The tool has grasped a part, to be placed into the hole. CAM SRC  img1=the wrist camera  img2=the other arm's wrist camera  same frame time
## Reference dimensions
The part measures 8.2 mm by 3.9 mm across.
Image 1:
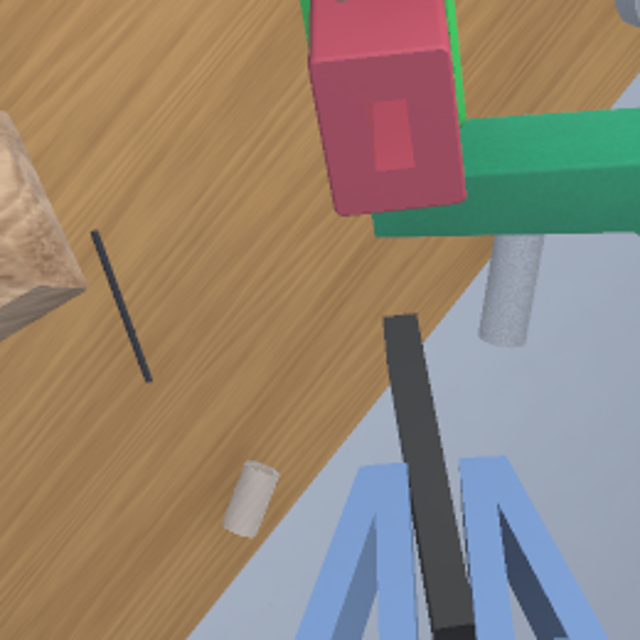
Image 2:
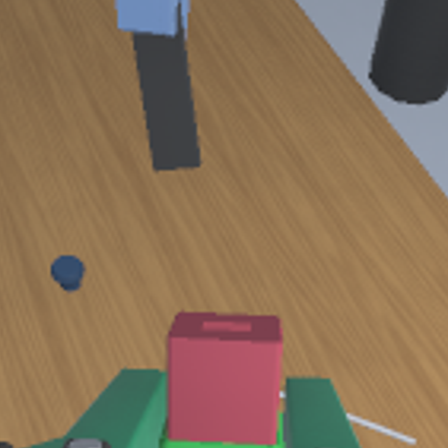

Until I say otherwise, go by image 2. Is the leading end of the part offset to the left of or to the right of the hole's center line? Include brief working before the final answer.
Tip at (177, 167), hole at (226, 326)
Gap along the axis ≈ 29.7 mm
Pushed straight in, it lands at (176, 322)
Its miss has a component of 50.0 px left
Scale that way ≈ 5.12 px/mm
Offset = 50.0 / 5.12 = 9.8 mm
=> Left
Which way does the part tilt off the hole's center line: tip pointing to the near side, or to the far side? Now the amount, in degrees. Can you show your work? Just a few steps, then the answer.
If it were straight, the part would be seen about 84° from end-on
It's seen about 81° from end-on
Its tail end leans 84 - 81 = 3° to the near side, so its tip points to the far side
=> Far side, 3°
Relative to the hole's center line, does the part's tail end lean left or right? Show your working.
Tip at (177, 167)
20 mm back along its center line: (160, 48)
If it were straight, that would be at (178, 48)
The difference has a component of 17.9 px left
At about 5.92 px/mm, that's 17.9 / 5.92 = 3.0 mm
Its tail end leans asin(3.0 / 20) = 9° that way, so its tip points right
=> Left
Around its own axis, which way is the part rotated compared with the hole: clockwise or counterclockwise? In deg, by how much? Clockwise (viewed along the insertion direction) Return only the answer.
Clockwise, 3°
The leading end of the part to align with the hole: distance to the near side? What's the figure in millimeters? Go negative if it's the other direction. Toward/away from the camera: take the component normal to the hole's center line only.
+1.8
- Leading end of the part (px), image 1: (401, 341)
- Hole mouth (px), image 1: (390, 135)
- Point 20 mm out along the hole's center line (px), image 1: (395, 220)
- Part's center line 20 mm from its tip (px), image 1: (425, 472)
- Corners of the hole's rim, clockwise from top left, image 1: (365, 103), (405, 98), (414, 167), (375, 171)
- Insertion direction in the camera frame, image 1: [-0.10, -0.70, 0.71]
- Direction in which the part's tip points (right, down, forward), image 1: [-0.18, -0.78, 0.59]
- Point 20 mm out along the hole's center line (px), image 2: (230, 224)
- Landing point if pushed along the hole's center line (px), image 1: (393, 206)
